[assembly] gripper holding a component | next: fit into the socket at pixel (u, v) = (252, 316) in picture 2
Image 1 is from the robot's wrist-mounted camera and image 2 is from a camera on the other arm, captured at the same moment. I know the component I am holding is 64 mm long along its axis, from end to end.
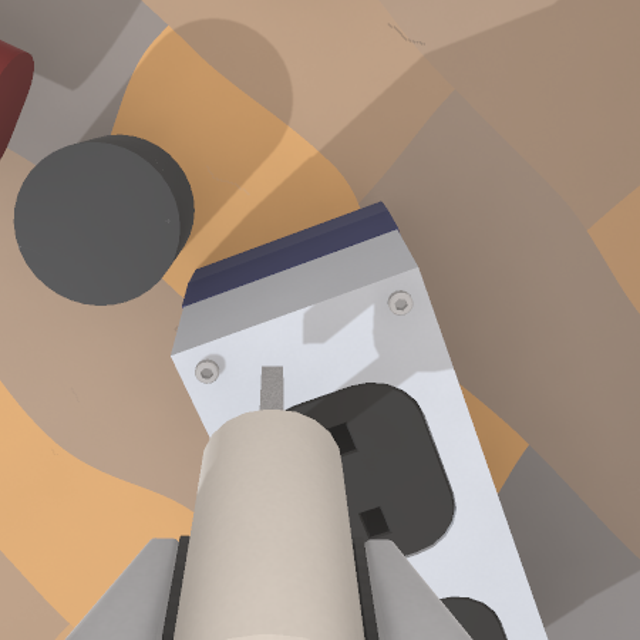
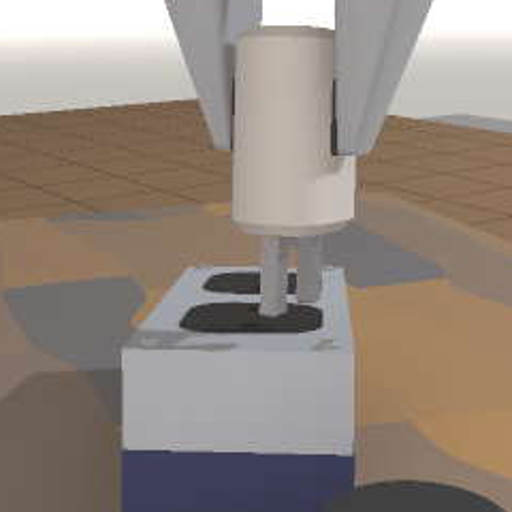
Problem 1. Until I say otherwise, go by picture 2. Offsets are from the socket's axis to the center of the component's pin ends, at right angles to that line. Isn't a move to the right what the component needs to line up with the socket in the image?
No
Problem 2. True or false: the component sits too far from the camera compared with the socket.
False
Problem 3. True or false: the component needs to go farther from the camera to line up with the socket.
True
